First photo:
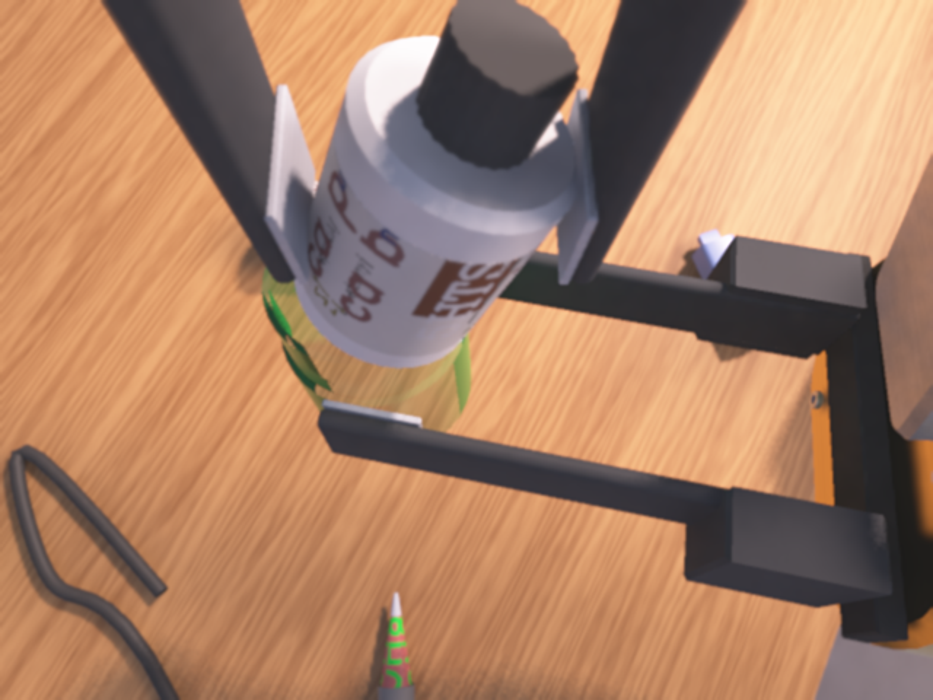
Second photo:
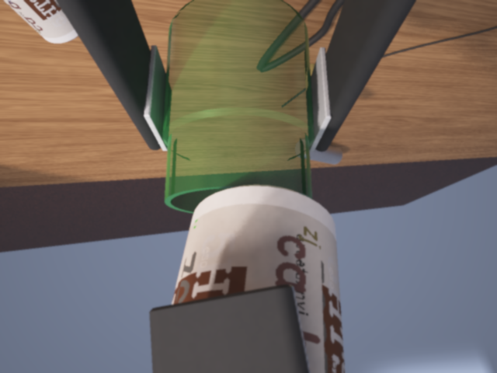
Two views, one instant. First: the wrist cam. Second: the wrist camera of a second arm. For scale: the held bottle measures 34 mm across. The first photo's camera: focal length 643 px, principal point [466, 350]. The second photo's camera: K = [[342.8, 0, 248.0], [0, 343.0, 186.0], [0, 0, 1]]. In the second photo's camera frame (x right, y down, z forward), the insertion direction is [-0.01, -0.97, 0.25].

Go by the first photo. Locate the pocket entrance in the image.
[359, 275]
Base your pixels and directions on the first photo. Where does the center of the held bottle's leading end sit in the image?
[385, 289]
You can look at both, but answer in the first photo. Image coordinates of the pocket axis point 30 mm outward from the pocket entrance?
[324, 171]
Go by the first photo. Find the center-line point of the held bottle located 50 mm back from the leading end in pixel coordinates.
[498, 78]
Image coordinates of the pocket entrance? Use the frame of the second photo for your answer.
[238, 204]
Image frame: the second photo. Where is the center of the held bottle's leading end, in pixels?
[263, 223]
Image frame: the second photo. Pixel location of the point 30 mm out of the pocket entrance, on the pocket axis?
[239, 322]
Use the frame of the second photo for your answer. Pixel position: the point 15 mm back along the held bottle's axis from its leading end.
[258, 281]
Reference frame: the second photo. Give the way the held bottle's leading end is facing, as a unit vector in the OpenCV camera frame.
[0.10, -0.78, 0.62]
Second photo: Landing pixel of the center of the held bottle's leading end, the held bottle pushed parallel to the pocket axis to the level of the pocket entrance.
[262, 197]
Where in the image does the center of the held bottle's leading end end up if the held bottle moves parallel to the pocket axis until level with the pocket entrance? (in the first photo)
[390, 307]
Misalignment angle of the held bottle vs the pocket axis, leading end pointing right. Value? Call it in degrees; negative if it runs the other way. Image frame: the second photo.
6
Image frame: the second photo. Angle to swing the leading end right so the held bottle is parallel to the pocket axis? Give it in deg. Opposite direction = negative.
-6
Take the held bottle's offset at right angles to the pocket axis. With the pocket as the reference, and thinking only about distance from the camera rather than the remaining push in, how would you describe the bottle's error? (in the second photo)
Closer to the camera than the target
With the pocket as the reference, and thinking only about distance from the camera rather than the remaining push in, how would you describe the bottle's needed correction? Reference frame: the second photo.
Further from the camera
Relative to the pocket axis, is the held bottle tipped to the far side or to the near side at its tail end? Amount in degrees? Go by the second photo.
near side, 24°
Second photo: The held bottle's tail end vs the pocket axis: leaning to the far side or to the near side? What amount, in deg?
near side, 24°
